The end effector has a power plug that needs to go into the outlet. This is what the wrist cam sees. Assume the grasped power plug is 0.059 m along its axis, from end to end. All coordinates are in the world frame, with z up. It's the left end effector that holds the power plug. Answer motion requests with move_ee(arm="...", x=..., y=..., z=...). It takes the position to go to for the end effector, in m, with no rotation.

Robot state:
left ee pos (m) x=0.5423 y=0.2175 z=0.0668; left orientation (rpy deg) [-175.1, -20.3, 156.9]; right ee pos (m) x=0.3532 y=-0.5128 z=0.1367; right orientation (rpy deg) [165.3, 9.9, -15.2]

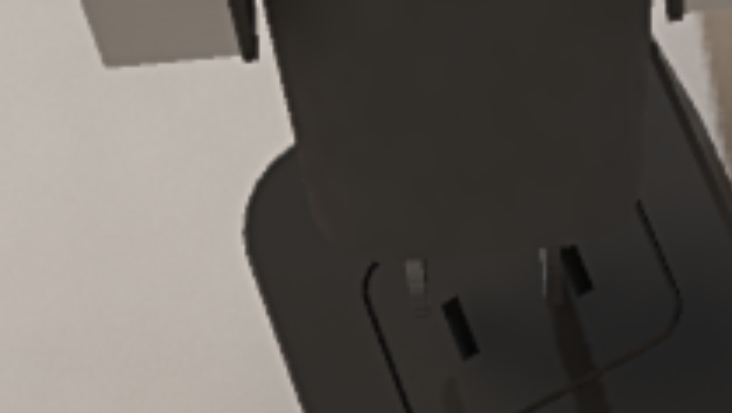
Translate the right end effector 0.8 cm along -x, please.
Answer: move_ee(arm="right", x=0.3452, y=-0.5128, z=0.1367)
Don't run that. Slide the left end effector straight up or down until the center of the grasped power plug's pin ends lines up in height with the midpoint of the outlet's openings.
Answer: move_ee(arm="left", x=0.5423, y=0.2175, z=0.0641)
